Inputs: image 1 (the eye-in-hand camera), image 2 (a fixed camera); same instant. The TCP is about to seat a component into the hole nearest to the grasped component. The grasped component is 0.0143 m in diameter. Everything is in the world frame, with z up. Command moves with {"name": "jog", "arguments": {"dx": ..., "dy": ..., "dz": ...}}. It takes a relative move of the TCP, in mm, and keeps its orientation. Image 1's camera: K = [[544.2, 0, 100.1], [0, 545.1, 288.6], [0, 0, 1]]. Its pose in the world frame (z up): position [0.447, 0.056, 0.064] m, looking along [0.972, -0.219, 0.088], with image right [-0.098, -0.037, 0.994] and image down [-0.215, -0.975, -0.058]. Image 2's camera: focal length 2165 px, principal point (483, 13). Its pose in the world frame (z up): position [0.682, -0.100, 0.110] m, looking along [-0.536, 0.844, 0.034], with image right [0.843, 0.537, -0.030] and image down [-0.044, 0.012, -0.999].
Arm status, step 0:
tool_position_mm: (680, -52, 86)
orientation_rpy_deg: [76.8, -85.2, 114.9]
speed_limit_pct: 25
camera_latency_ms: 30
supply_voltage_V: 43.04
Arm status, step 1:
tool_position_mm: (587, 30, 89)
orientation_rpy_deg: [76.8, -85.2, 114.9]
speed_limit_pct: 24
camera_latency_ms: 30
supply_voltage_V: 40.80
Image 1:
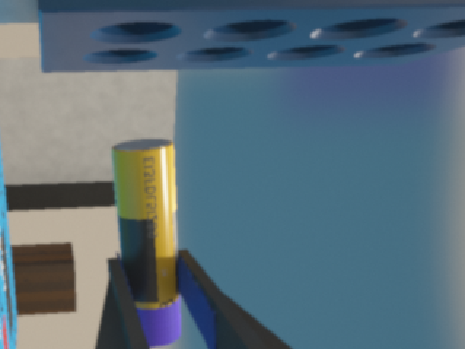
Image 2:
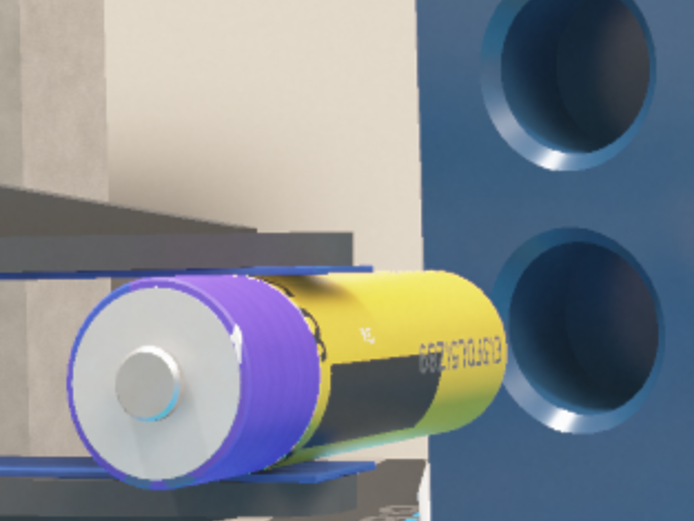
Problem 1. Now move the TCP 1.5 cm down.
{"name": "jog", "arguments": {"dx": 0, "dy": 0, "dz": -15}}
